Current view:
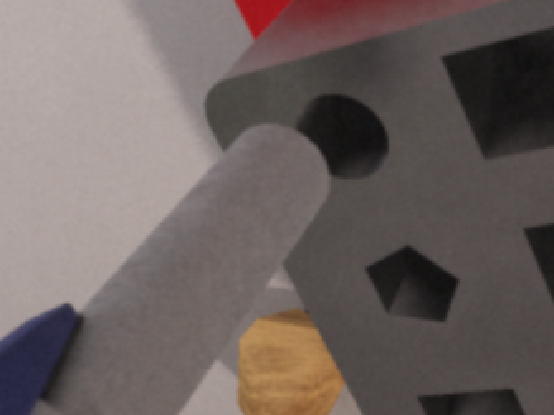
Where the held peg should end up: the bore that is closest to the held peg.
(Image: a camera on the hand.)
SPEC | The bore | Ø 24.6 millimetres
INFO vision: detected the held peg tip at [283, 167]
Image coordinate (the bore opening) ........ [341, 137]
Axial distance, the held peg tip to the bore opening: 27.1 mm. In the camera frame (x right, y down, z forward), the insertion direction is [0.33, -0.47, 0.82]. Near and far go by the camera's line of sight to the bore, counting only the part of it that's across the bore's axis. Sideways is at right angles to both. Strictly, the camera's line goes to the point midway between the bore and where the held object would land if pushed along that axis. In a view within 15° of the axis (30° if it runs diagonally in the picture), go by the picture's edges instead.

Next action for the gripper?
Swing the held peg's rear end 2.1 degrees to the right, pivoting on its leading end. Move the held peg 7 mm to the right and 5 mm further from the camera. Then guide it straight in.

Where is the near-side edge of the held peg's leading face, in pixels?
[302, 137]

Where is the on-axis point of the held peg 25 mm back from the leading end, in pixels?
[234, 228]

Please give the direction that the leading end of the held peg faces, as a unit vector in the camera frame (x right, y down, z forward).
[0.35, -0.43, 0.83]

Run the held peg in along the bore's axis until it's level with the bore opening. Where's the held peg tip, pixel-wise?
[325, 107]

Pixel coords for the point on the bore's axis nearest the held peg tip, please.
[301, 199]

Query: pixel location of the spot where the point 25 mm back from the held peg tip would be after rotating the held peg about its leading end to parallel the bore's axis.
[236, 233]

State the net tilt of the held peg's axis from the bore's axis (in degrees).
2.8
